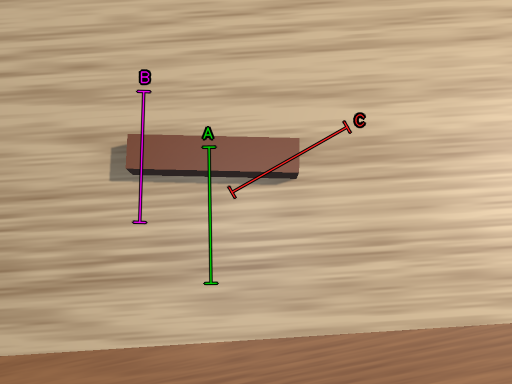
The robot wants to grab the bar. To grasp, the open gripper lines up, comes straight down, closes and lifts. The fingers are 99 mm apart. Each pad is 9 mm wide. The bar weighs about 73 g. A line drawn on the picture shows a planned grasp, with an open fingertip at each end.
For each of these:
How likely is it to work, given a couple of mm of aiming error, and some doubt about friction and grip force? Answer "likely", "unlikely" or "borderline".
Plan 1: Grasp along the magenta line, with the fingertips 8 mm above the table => likely
